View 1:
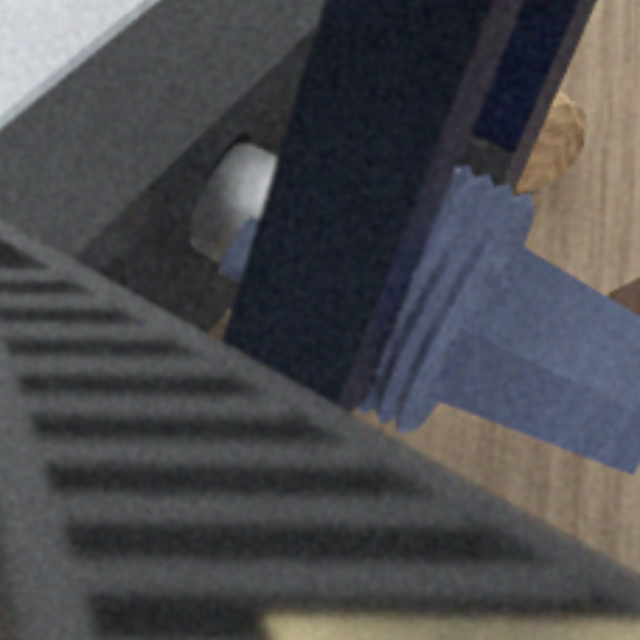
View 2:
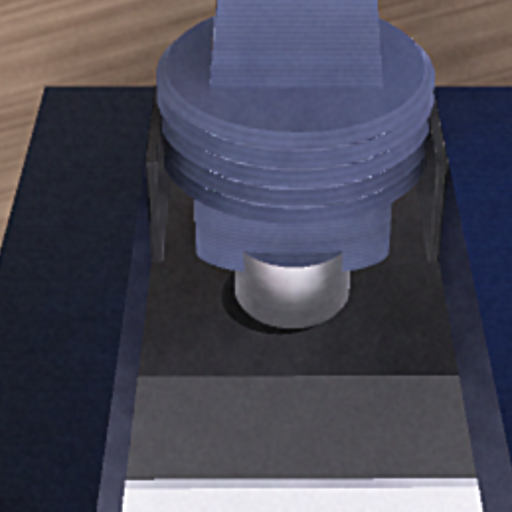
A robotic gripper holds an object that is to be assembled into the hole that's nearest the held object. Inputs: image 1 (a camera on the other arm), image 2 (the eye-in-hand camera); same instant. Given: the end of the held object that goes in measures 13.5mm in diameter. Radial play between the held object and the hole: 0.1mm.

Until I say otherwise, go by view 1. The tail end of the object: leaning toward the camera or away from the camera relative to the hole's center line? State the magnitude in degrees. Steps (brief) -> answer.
If it were straight, the object would be seen about 75° from end-on
It's seen about 75° from end-on
Its tail end leans 75 - 75 = 0°
So: 0°
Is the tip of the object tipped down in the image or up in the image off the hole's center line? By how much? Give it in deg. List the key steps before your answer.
Tip at (217,194)
30 mm back along its center line: (464,314)
If it were straight, that would be at (466,311)
The difference has a component of 4.1 px down in the image
At about 9.38 px/mm, that's 4.1 / 9.38 = 0.4 mm
Its tail end leans asin(0.4 / 30) = 1° that way, so its tip points up in the image
So: 1° up
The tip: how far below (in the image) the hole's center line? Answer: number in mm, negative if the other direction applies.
1.1
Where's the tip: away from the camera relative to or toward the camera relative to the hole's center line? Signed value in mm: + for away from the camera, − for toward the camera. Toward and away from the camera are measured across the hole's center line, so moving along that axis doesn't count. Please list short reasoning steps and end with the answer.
View 1: tip at (217,194), hole at (222,186)
View 2: tip at (292,291), hole at (279,294)
Let g be the gap along the axis, d the offset away from view 1's camera, and s the offset downward in view 1
s ≈ 1.1 mm
In view 1 it looks 0.0 mm out along the axis: 0.97 g + 0.26 d = 0.0
In view 2 it looks 1.5 mm across the axis (right is positive): -0.79 d + 0.61 s = 1.5
Solving: g = 0.3 mm, d = -1.0 mm
So: -1.0
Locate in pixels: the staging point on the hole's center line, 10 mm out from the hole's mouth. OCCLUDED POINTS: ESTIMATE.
(300,222)
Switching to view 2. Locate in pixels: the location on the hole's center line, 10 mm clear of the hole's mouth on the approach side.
(279,227)
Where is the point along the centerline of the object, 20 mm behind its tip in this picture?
(294,150)
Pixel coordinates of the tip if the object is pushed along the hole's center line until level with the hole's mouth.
(292,293)
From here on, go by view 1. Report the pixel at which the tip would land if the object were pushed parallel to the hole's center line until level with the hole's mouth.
(215,193)
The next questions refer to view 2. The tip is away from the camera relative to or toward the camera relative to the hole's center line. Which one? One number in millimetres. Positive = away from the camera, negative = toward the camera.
0.2
